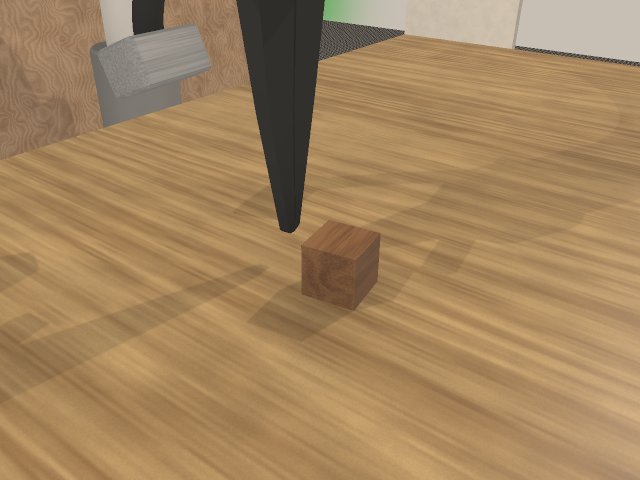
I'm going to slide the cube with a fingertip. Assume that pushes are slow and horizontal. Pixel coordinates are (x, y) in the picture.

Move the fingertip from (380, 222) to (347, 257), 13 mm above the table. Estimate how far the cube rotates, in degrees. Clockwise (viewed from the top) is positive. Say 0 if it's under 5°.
0
